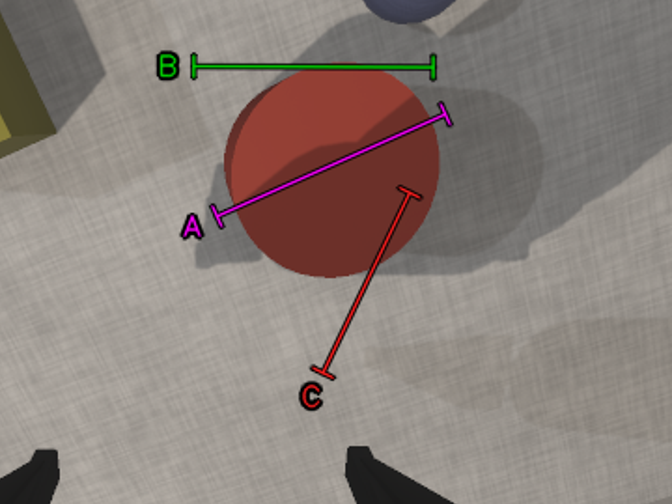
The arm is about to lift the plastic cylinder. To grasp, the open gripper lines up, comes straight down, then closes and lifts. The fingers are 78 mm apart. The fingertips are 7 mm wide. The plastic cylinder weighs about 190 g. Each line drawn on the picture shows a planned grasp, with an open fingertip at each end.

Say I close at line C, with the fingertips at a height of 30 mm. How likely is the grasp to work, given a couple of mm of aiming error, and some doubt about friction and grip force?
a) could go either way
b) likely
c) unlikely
c
